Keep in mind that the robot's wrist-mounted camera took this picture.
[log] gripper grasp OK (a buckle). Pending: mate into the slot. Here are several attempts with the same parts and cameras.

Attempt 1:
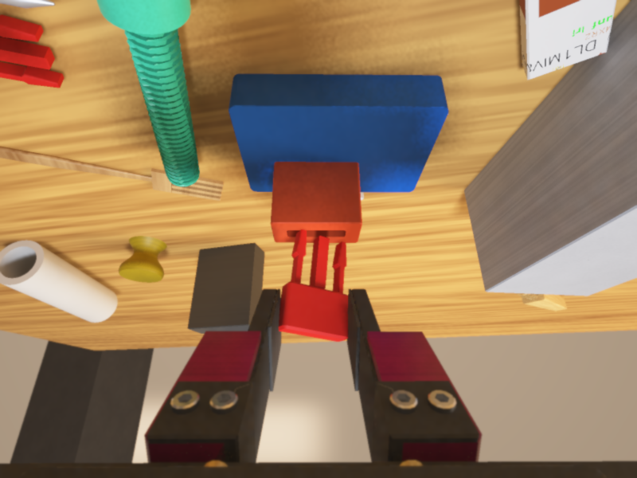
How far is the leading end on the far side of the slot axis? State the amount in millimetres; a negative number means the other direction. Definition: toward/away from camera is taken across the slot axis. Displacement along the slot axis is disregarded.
+2.5

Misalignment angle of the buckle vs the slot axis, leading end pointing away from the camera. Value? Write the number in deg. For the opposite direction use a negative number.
0

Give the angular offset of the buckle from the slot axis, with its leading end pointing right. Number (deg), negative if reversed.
+5

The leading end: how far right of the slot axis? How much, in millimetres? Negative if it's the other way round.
+2.3
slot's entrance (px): [316, 233]

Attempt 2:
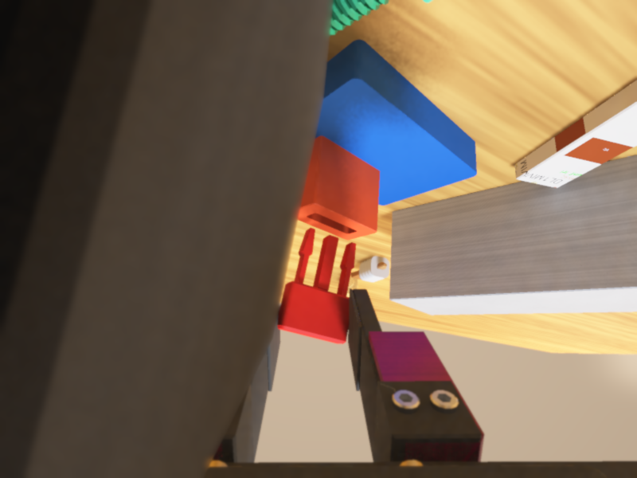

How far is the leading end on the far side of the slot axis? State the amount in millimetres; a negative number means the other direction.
+0.1

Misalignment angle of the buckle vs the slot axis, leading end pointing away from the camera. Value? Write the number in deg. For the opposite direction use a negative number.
+1

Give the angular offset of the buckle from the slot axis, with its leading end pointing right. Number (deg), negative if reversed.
+6

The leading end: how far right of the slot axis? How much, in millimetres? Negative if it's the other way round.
-0.1
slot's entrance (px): [332, 224]

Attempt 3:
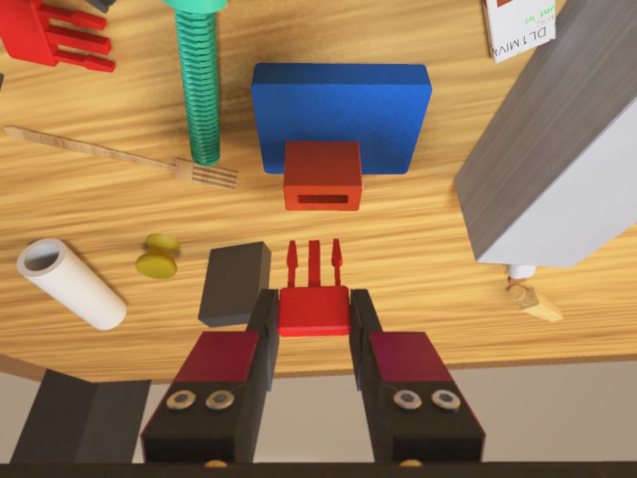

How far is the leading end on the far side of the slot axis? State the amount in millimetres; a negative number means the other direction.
-1.4

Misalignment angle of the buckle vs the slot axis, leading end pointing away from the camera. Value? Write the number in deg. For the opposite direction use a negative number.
+1

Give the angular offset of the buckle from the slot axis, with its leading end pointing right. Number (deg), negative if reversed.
0

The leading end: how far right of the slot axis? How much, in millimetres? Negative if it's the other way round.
-3.9
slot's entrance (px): [322, 199]

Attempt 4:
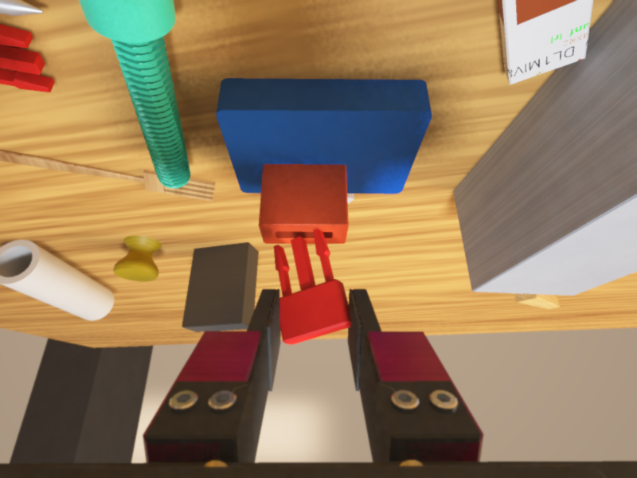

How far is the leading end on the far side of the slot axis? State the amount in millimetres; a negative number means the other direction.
-0.3

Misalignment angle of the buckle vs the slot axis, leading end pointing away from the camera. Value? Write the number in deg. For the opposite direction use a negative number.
+1

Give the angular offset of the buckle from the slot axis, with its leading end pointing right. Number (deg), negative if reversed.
-12

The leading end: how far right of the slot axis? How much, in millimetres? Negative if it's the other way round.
-2.6
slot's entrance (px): [304, 235]

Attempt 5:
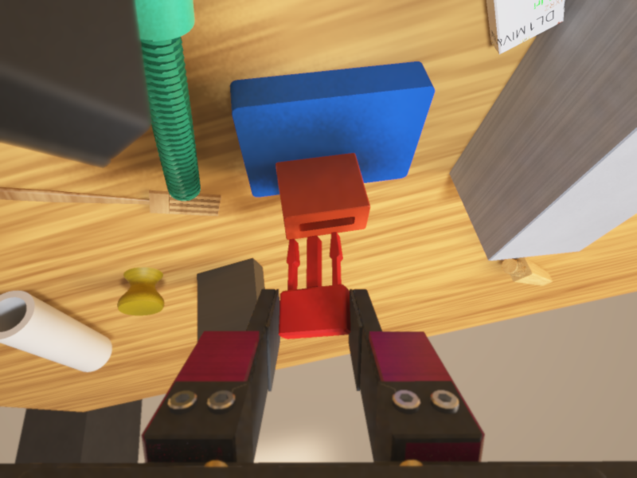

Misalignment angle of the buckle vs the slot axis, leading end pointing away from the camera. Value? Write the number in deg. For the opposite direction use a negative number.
-3

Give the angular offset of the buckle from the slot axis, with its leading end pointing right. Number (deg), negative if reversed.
+10

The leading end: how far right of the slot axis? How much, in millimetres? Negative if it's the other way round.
-6.8
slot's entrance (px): [327, 224]

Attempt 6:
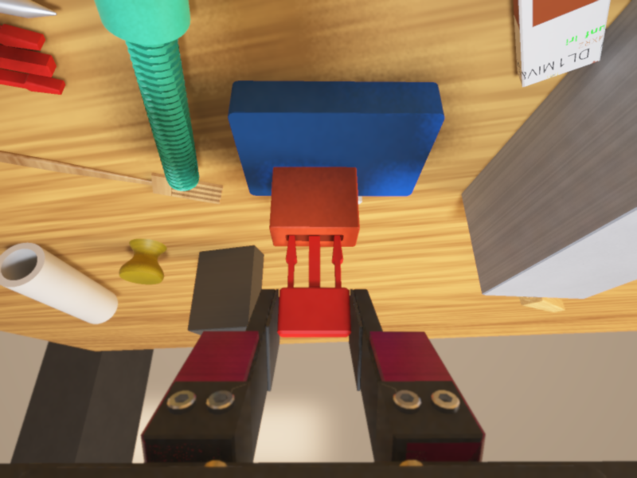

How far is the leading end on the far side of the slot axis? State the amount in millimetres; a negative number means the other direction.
0.0

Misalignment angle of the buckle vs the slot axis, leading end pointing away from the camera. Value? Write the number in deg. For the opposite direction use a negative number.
0

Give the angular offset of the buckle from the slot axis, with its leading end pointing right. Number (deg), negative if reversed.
0

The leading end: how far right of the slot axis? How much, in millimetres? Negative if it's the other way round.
0.0
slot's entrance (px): [314, 237]

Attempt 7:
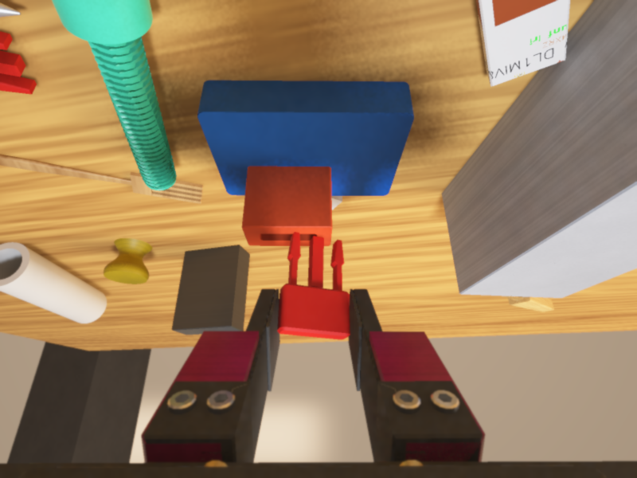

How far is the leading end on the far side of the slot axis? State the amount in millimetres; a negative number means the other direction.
+0.1

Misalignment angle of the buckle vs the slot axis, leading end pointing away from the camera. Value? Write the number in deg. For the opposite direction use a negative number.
+1

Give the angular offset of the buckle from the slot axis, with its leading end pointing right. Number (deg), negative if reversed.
+1

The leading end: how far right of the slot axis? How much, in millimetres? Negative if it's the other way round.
+12.6
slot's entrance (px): [288, 237]

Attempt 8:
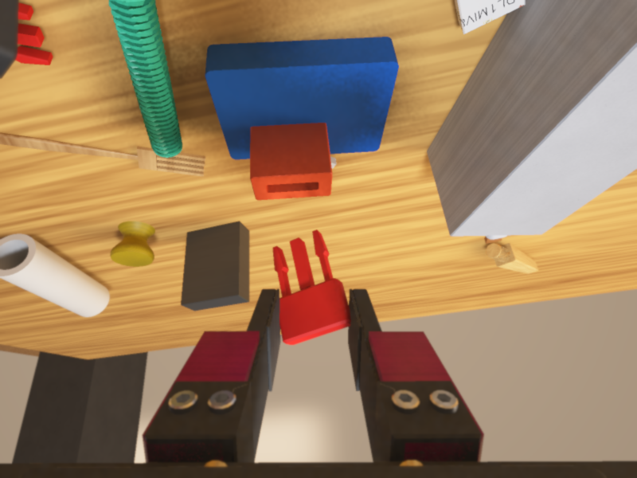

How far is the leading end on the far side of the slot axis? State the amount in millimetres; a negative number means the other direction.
-1.9

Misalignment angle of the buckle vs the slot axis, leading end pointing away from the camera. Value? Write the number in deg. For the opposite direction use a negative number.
+1

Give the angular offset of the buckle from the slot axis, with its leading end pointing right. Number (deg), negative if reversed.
-8

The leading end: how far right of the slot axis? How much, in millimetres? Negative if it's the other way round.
+0.5
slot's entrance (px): [292, 187]
